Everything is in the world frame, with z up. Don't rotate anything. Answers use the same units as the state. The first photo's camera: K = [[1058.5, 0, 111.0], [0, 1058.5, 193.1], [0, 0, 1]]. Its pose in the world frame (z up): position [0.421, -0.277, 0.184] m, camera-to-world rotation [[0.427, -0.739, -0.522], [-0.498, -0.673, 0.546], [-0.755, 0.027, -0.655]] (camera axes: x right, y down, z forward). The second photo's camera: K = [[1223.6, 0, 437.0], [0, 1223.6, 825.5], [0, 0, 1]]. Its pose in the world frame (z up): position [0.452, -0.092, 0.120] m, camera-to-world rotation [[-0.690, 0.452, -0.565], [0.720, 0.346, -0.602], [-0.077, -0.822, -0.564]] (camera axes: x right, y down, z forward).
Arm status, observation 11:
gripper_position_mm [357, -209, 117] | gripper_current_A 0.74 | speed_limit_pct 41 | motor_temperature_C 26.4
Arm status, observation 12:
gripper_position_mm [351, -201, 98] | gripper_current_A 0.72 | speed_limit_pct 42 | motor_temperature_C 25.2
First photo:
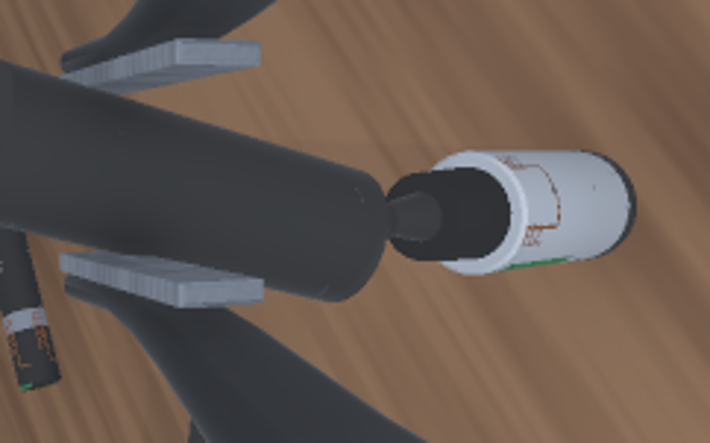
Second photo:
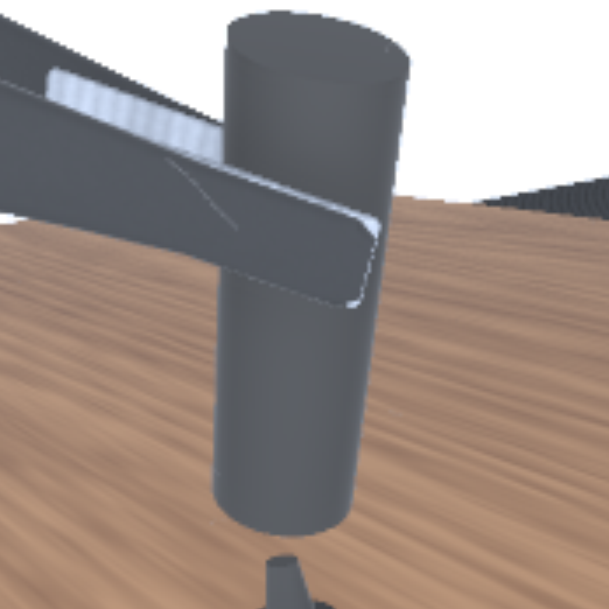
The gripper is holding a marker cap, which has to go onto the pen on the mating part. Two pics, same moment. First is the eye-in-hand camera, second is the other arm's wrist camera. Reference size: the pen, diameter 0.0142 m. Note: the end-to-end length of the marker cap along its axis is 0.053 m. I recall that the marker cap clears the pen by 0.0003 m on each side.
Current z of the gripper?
98 mm
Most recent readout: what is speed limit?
42%
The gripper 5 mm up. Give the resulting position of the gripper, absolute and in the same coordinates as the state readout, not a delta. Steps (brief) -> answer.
Now at [351, -201, 98]
Move by [0, 0, 5]
x: 351 + 0 = 351
y: -201 + 0 = -201
z: 98 + 5 = 103
Answer: [351, -201, 103]
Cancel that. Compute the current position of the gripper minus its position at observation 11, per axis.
[-6, 8, -19]
